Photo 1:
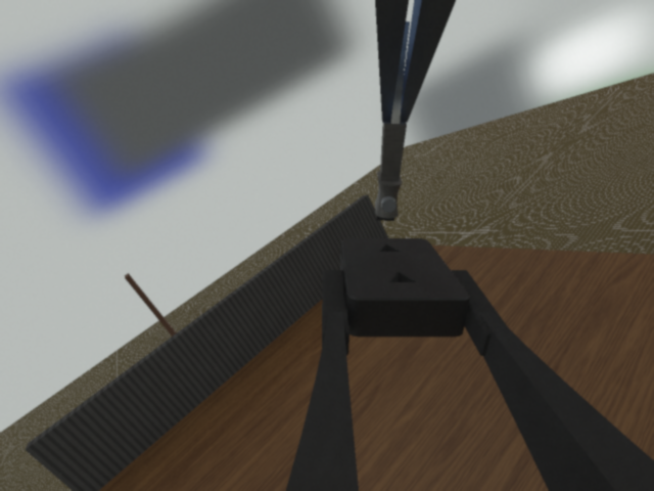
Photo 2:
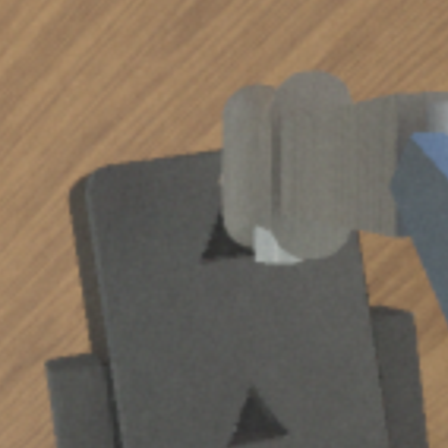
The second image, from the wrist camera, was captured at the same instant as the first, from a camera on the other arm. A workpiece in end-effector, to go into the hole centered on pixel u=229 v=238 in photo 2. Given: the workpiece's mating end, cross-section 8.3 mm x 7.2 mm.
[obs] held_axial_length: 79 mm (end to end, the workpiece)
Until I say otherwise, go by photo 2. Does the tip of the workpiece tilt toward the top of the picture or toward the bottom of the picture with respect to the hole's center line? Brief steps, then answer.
Tip at [243, 166]
30 mm back along its center line: [356, 165]
If it were straight, that would be at [352, 133]
The difference has a component of 31.7 px toward the bottom of the picture
At about 9.34 px/mm, that's 31.7 / 9.34 = 3.4 mm
Its rear end leans asin(3.4 / 30) = 7° that way, so its tip points toward the top of the picture
Final answer: up
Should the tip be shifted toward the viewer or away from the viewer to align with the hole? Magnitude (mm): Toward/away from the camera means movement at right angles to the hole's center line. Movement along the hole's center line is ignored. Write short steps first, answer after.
Photo 2: tip at [243, 166], hole at [229, 238]
Photo 1: tip at [385, 218], hole at [388, 248]
Let g be the gap along the axis, d the offset away from photo 2's camera, and s the offset downward in photo 2
s ≈ -10.4 mm
In photo 2 it looks 2.7 mm out along the axis: 0.36 g + 0.93 d + 0.1 s = 2.7
In photo 1 it looks 14.3 mm out along the axis: 0.93 g + 0.09 d - 0.37 s = 14.3
Solving: g = 11.3 mm, d = -0.3 mm
Final answer: 0.3 mm away
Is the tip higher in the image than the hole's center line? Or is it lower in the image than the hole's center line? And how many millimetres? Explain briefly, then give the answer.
Tip at [243, 166], hole at [229, 238]
Gap along the axis ≈ 11.3 mm
Pushed straight in, it lands at [215, 175]
Its miss has a component of 65.4 px toward the top of the picture
Scale that way ≈ 6.31 px/mm
Offset = 65.4 / 6.31 = 10.4 mm
Final answer: 10.4 mm higher
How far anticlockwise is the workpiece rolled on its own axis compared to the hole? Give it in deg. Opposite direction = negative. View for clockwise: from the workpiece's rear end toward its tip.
-6
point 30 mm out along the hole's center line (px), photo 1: [393, 184]
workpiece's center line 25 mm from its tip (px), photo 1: [390, 167]
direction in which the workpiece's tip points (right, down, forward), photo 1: [0.00, 0.87, 0.49]
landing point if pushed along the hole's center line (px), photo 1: [383, 240]
